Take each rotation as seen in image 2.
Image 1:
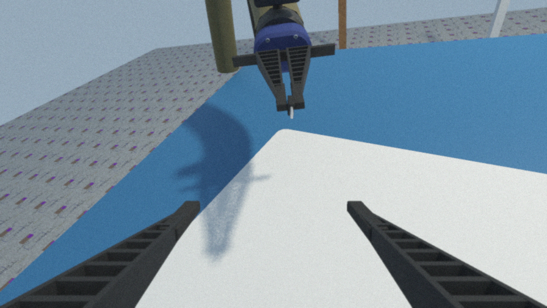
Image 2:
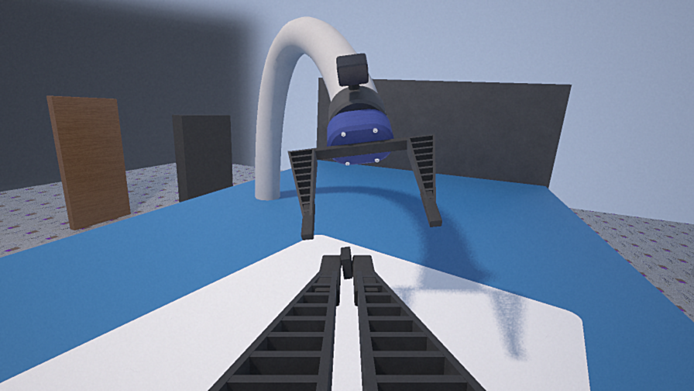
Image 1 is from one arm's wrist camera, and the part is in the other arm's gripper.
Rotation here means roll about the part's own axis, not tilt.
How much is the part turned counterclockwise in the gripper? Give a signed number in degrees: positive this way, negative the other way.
8
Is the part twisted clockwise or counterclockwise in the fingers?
Counterclockwise
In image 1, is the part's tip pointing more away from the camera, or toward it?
Toward
